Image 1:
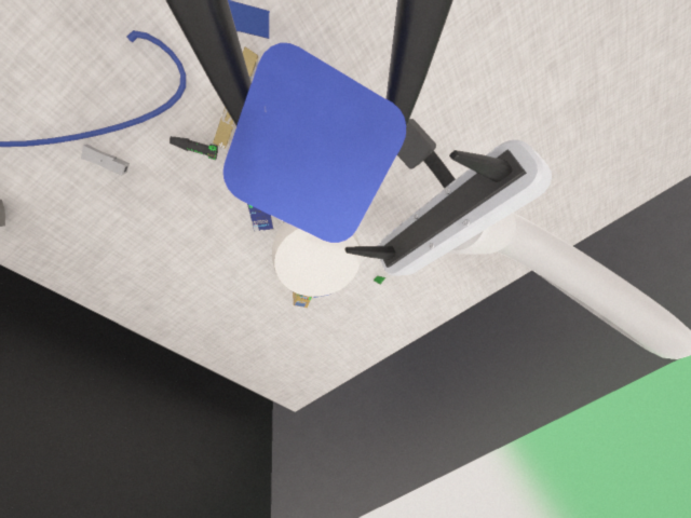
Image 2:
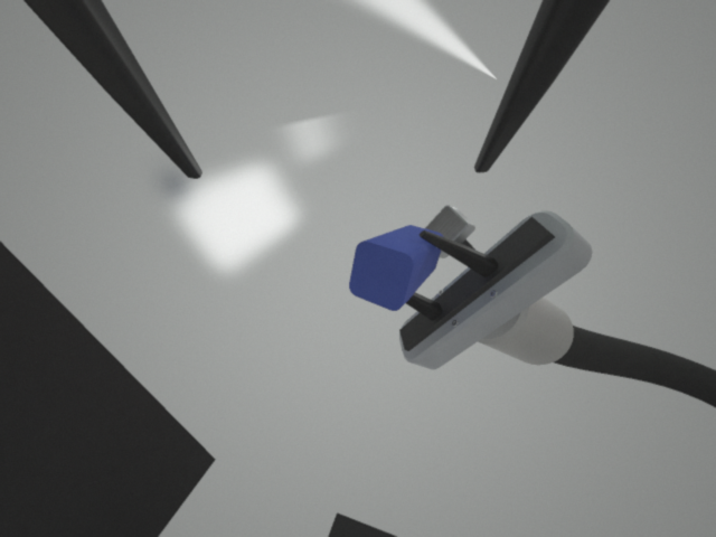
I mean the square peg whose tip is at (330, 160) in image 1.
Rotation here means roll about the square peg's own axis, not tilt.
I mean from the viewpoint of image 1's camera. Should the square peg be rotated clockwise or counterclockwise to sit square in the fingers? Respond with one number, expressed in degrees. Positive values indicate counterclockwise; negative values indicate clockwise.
28.2
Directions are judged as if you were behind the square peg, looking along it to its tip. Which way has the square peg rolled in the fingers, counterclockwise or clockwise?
Clockwise
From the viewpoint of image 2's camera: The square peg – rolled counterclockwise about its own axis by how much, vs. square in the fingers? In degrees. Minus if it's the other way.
28.2
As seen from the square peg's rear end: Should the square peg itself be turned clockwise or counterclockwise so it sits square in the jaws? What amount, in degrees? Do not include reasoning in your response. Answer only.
Counterclockwise, 28.2°
